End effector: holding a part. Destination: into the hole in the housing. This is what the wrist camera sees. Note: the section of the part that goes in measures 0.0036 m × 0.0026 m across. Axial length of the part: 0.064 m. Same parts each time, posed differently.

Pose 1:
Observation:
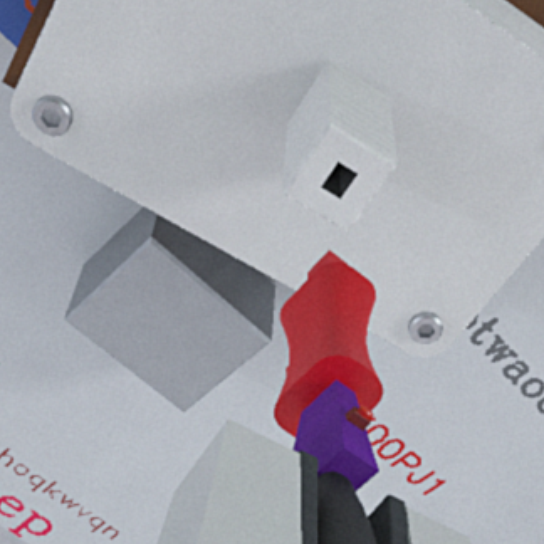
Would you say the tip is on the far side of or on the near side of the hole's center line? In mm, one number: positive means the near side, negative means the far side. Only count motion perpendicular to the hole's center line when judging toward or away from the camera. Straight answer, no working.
-2.0

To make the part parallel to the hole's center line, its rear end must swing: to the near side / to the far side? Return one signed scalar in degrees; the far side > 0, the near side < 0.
0

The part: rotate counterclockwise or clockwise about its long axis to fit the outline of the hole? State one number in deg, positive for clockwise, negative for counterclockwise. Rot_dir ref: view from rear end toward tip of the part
-8
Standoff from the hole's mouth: 16.6 mm

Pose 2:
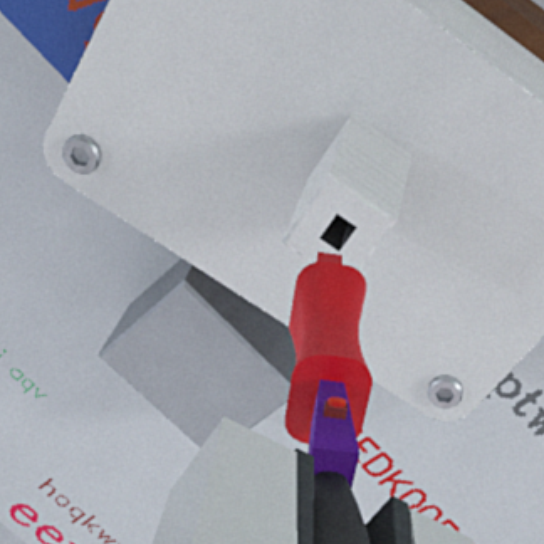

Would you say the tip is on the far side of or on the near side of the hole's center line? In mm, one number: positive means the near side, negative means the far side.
1.1

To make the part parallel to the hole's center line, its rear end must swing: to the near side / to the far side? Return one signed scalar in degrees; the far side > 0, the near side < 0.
-1

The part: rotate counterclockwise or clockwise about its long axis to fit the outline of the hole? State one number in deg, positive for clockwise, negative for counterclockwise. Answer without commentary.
24
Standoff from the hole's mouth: 11.2 mm

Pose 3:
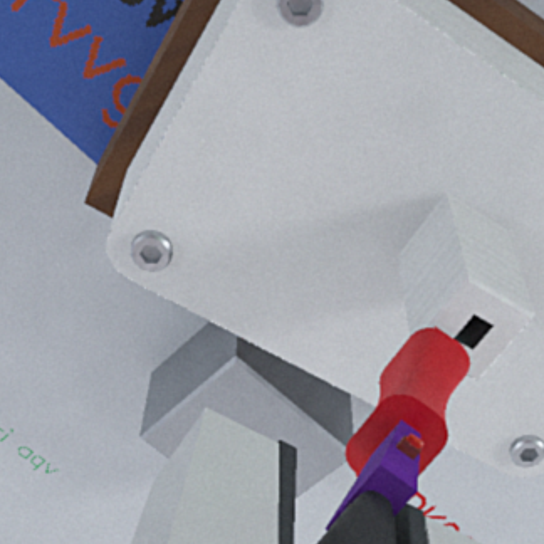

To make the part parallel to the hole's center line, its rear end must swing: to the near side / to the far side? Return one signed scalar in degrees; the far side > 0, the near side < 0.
13

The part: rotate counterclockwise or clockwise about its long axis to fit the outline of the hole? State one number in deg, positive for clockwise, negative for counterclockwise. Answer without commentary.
0
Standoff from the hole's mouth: 1.3 mm

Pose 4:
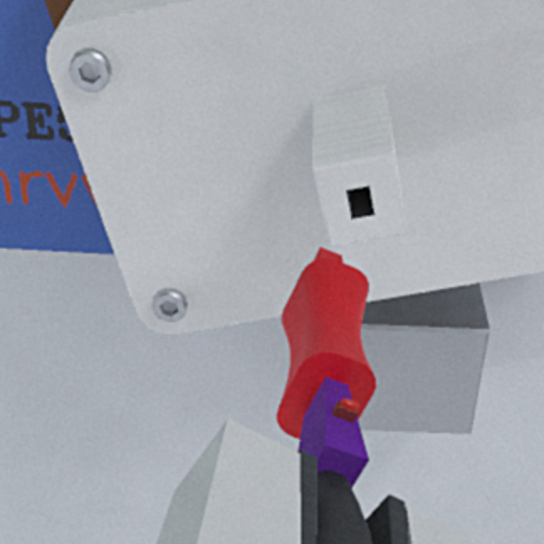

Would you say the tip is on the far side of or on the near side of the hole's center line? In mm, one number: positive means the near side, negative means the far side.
0.4

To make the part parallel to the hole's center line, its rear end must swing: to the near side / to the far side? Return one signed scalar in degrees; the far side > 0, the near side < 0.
0

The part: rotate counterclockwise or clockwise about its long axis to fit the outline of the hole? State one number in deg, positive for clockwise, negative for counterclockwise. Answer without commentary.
-35
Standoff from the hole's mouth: 14.6 mm

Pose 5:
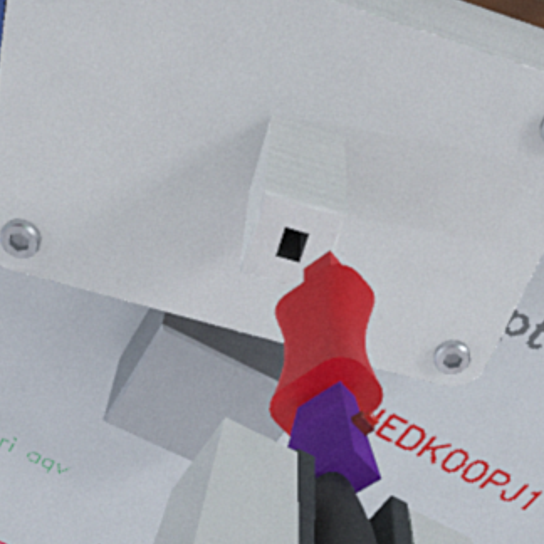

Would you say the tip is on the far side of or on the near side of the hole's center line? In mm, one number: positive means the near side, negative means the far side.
0.4

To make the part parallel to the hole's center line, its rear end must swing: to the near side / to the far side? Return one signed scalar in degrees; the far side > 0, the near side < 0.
0

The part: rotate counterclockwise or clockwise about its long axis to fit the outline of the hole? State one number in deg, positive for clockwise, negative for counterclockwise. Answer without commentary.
-34
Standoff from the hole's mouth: 5.4 mm

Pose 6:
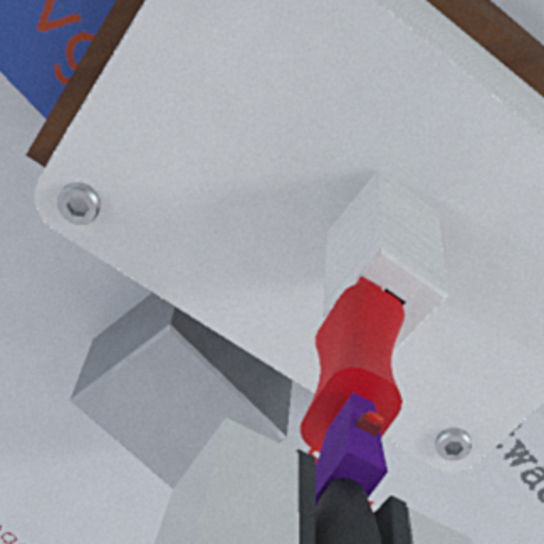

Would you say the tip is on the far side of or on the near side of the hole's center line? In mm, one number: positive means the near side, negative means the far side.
1.9

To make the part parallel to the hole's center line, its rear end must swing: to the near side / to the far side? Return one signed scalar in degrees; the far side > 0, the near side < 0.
2

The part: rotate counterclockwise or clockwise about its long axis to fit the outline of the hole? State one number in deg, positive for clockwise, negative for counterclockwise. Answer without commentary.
8
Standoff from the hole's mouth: 0.2 mm

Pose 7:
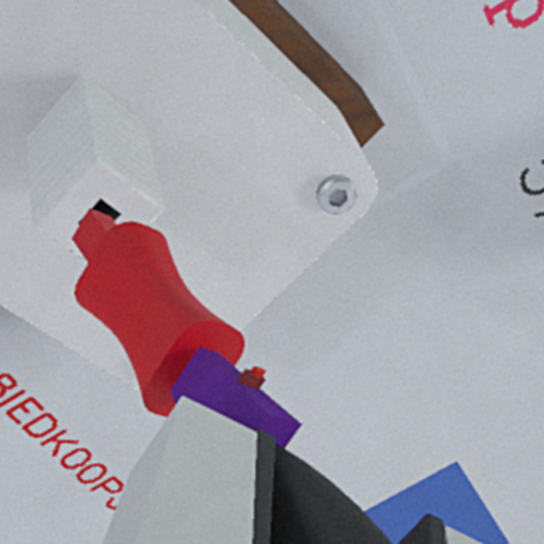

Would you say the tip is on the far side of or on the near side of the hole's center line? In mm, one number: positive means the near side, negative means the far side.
3.1

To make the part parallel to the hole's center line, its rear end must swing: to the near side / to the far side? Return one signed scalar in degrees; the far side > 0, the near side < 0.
-4

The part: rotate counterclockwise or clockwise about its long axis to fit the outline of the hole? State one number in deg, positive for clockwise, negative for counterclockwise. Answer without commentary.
9
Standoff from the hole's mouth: 7.1 mm

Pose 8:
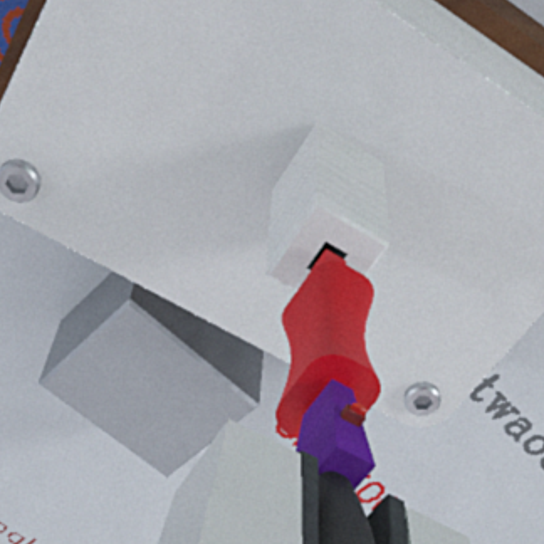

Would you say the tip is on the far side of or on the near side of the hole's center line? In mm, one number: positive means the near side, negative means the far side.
0.0

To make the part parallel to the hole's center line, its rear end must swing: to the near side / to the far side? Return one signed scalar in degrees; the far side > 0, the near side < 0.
0

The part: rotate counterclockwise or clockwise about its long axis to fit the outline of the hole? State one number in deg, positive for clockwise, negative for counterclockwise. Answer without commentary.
0
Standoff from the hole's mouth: 1.4 mm
